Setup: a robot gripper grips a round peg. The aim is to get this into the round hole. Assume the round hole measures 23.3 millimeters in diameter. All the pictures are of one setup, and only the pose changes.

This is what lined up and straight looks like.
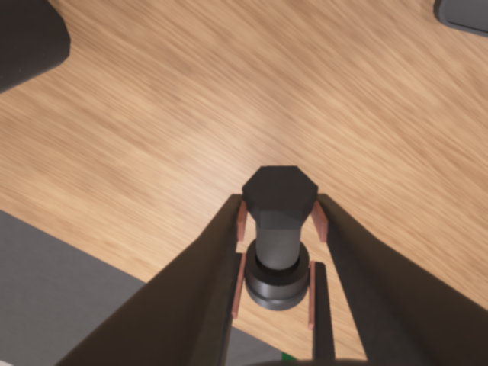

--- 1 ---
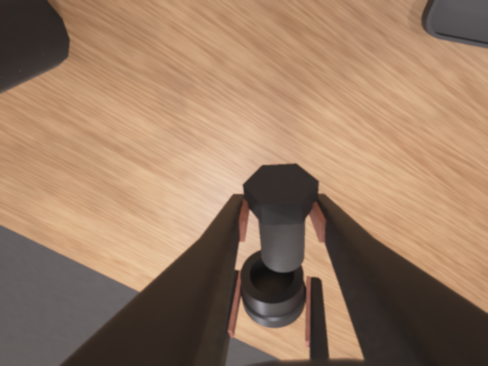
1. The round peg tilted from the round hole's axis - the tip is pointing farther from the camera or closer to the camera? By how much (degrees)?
4° closer

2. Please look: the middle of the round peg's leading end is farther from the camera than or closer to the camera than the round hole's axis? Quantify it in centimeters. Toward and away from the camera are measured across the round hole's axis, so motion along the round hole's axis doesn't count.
0.20 cm farther
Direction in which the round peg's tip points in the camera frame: [0.10, 0.80, 0.60]

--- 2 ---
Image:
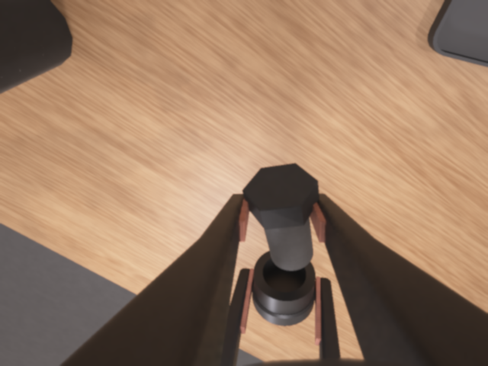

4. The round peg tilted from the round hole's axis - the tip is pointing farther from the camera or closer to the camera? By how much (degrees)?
2° farther

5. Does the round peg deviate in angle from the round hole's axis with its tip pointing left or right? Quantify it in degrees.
9° right
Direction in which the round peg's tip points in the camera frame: [0.21, 0.75, 0.62]

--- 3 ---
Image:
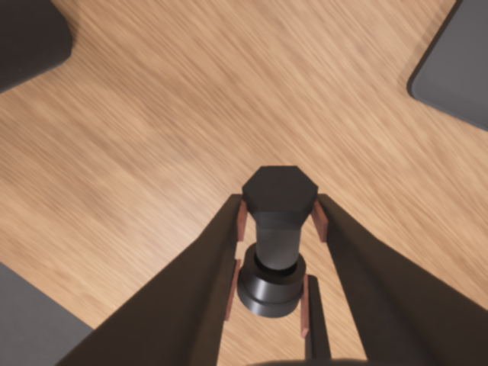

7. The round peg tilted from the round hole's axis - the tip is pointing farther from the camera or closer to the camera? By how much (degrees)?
15° farther

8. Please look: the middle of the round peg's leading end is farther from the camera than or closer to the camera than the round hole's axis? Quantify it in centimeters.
0.28 cm closer

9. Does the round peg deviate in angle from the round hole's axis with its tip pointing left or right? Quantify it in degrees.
7° right
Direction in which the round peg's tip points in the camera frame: [0.05, 0.73, 0.68]

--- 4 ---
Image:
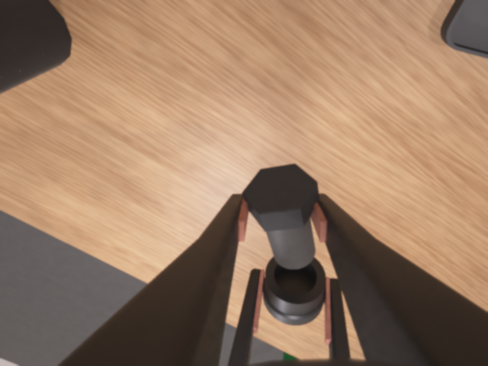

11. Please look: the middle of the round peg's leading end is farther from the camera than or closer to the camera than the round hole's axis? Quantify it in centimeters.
0.05 cm farther

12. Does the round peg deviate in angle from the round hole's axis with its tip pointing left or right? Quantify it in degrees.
11° right
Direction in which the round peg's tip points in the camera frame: [0.25, 0.72, 0.65]

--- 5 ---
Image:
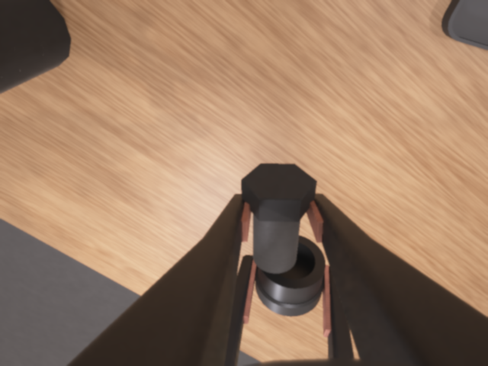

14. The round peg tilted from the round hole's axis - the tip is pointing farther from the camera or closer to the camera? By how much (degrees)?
6° closer

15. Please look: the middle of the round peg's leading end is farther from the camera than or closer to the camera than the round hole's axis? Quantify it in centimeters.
0.21 cm closer

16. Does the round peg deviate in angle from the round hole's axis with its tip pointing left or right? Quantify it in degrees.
1° right
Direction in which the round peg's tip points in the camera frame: [0.01, 0.83, 0.55]

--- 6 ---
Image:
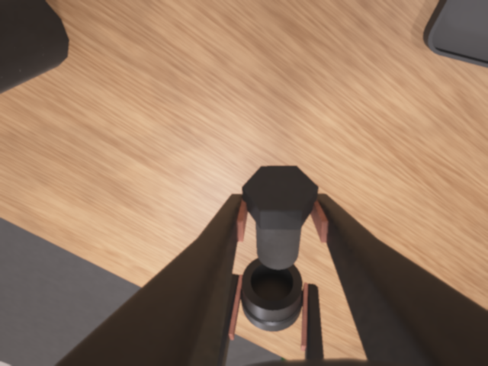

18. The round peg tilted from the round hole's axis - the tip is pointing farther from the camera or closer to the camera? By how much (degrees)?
0°

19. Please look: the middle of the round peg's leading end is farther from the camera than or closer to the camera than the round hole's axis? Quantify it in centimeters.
0.40 cm farther

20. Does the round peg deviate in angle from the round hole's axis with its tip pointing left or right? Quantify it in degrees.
0°
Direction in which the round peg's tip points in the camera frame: [0.05, 0.73, 0.68]

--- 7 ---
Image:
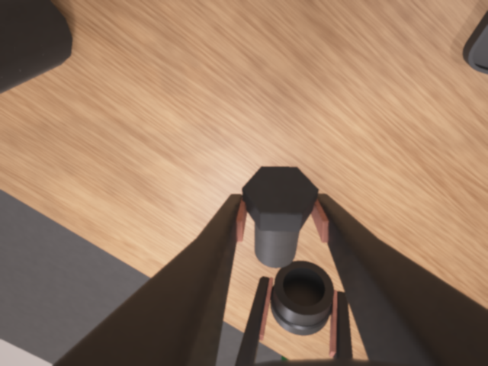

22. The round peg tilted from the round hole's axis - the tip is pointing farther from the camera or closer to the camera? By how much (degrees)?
2° farther

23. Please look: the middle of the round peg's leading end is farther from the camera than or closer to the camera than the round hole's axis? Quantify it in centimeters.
0.09 cm farther

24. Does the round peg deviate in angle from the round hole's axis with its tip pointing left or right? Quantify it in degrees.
0°
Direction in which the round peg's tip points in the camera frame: [0.03, 0.71, 0.71]
